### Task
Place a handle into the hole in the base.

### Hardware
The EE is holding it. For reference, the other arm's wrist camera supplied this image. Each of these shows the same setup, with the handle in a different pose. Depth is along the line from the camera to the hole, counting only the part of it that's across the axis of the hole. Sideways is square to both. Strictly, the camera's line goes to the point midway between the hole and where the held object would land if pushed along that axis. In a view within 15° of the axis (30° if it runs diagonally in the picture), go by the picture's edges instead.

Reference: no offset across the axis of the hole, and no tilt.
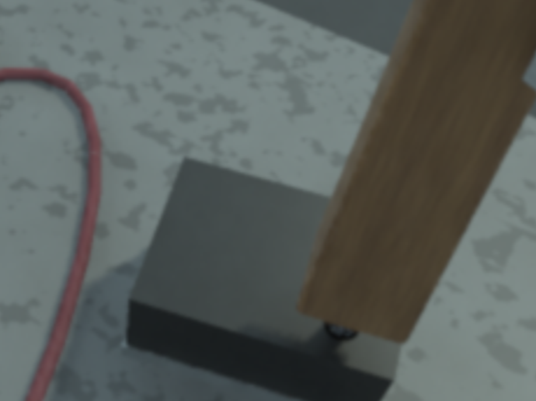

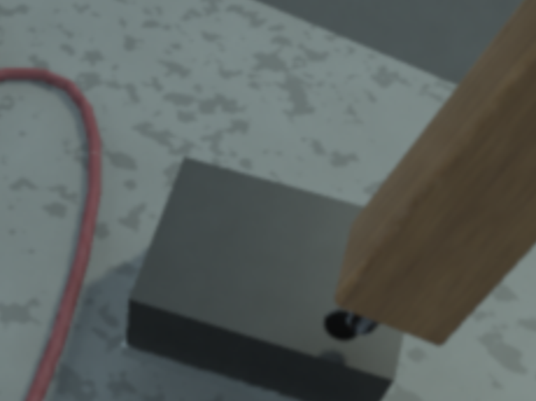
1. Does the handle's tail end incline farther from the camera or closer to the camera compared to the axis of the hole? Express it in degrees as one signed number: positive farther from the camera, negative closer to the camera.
5.7

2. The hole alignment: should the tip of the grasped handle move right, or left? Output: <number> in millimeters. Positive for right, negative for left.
-3.4

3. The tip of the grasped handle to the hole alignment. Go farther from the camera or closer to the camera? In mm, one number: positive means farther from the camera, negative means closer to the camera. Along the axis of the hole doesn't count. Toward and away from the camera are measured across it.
1.9

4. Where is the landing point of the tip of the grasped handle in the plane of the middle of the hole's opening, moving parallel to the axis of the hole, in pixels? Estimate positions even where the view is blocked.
(353,339)

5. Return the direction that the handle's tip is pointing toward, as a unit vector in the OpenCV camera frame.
[-0.19, 0.54, 0.82]

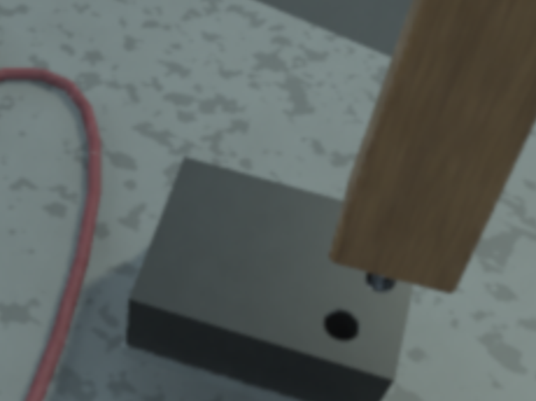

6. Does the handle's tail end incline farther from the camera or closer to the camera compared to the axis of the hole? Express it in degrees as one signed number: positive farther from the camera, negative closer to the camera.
0.7

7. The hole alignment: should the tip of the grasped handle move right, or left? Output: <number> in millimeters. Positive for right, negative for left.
-3.0

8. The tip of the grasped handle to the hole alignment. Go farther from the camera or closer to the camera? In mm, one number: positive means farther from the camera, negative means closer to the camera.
1.4

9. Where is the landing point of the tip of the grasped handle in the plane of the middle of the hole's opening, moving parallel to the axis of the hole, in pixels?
(352,336)

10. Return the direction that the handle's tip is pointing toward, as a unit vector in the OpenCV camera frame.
[0.01, 0.57, 0.82]

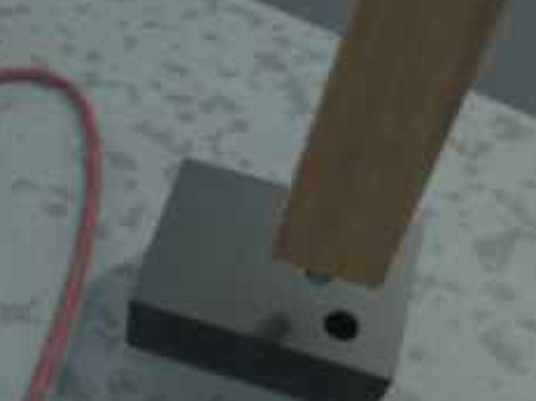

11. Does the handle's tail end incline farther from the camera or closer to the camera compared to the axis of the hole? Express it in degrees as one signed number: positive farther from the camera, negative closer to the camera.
0.0

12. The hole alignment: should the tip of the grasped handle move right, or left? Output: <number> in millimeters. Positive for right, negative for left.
8.5

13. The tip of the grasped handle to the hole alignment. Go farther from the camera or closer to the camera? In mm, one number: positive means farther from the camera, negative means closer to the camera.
-3.7

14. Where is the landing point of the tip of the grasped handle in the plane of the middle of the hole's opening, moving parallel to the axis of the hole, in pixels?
(309,296)

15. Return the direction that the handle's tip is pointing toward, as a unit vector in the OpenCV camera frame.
[-0.02, 0.54, 0.84]

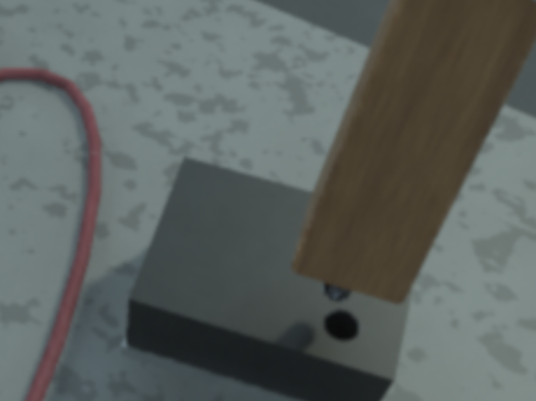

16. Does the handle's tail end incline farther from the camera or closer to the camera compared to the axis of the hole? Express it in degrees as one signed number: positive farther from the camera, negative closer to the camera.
2.2

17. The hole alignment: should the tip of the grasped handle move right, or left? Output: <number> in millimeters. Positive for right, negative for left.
3.9

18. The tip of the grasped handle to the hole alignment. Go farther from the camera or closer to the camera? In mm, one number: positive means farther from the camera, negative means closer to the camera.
-2.4

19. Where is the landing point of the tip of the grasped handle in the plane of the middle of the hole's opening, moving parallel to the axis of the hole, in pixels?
(328,309)

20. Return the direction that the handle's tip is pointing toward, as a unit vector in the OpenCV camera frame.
[-0.04, 0.57, 0.82]

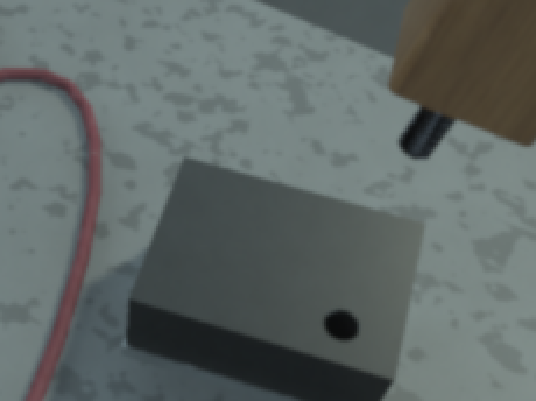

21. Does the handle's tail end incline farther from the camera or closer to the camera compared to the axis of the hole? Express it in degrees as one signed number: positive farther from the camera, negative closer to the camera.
7.3

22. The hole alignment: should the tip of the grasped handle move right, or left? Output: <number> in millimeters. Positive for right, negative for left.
1.5

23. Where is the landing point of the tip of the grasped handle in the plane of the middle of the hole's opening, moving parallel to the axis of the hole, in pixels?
(333,324)

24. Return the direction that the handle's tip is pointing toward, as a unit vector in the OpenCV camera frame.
[-0.20, 0.56, 0.80]
